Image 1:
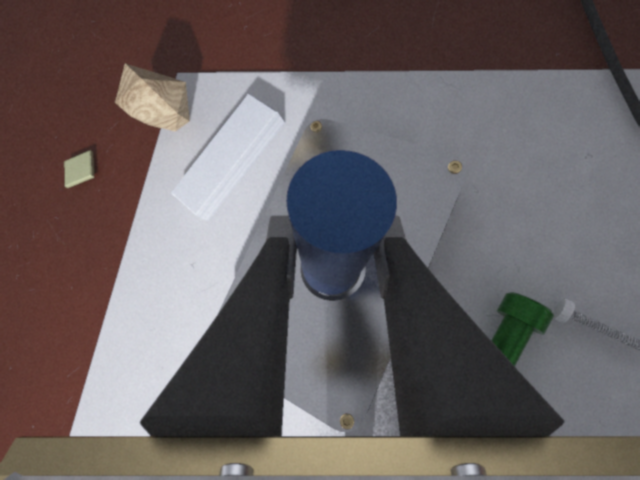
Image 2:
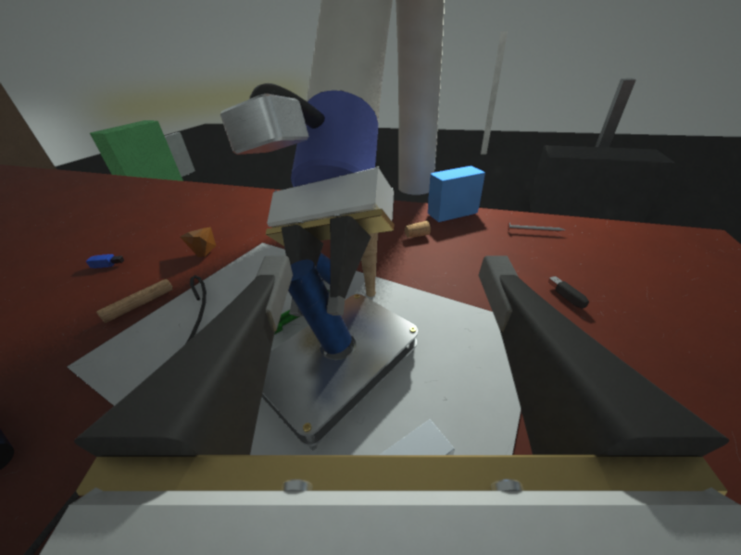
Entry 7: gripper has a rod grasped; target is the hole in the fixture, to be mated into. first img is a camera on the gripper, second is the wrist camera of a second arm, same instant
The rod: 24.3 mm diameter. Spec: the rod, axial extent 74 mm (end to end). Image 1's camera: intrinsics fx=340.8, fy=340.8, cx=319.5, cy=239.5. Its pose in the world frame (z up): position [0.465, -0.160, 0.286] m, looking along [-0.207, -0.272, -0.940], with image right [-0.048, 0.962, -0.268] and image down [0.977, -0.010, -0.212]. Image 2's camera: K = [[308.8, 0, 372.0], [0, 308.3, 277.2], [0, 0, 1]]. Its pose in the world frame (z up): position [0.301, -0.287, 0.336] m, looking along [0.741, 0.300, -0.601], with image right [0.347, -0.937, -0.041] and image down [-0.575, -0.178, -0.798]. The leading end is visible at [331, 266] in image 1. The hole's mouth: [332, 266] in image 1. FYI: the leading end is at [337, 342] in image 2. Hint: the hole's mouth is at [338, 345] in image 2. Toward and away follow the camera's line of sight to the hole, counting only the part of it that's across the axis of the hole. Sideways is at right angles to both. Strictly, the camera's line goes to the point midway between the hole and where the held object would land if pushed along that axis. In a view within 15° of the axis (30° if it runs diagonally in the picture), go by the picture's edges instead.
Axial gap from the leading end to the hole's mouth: 3 mm

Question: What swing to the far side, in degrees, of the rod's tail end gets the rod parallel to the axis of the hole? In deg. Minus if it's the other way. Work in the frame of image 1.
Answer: +12

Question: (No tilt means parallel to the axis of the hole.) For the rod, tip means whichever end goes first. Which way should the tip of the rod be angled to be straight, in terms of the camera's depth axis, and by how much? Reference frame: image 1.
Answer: Toward the camera, 12°
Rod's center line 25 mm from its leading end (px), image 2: [325, 320]
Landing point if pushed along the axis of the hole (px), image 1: [333, 267]
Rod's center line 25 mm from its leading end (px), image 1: [333, 252]
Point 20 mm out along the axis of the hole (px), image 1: [320, 259]

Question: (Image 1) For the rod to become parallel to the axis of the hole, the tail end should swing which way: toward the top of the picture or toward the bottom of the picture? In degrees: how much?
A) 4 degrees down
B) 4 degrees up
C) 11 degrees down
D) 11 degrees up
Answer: C

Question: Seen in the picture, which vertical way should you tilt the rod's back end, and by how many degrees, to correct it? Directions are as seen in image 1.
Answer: Down, 11°
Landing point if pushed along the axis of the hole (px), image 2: [337, 345]
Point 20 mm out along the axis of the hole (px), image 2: [335, 328]
